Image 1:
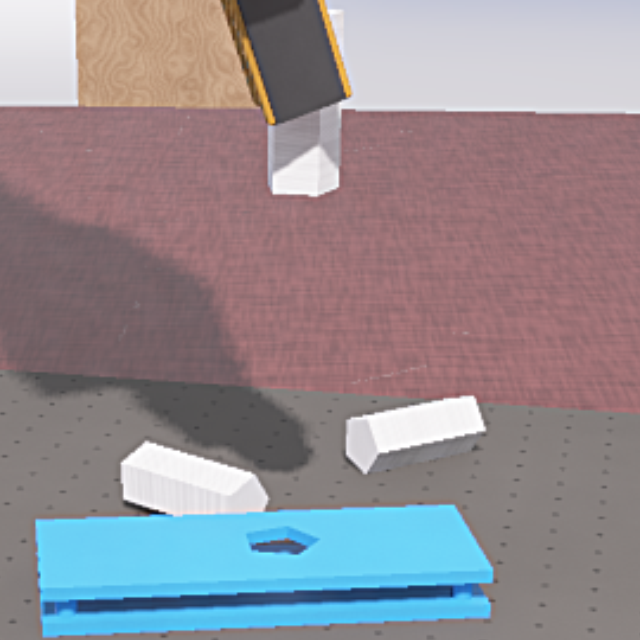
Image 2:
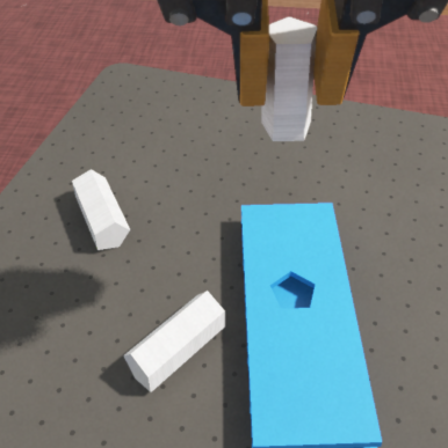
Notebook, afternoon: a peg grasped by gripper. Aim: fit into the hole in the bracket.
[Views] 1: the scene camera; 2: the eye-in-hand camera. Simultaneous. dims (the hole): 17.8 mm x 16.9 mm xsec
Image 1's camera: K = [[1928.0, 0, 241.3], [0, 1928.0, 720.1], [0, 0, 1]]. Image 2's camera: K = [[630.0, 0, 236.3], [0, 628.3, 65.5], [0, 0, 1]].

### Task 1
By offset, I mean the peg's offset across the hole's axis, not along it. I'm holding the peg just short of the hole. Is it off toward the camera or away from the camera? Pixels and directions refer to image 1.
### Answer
It's off away from the camera.
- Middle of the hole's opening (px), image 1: (280, 540)
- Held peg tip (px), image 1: (300, 187)
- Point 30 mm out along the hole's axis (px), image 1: (283, 416)
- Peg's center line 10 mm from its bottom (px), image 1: (301, 139)
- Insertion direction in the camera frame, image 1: [-0.01, 0.89, 0.46]
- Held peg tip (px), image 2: (286, 127)
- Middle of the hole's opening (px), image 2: (293, 291)
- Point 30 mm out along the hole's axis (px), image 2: (297, 239)
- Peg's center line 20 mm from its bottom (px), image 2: (289, 76)
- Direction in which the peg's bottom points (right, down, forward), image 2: [0.00, 0.83, 0.56]
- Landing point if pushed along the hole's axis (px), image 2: (278, 283)
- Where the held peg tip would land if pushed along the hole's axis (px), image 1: (293, 531)
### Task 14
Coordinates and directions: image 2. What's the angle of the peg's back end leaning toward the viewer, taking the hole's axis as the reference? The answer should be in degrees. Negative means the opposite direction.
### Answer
0
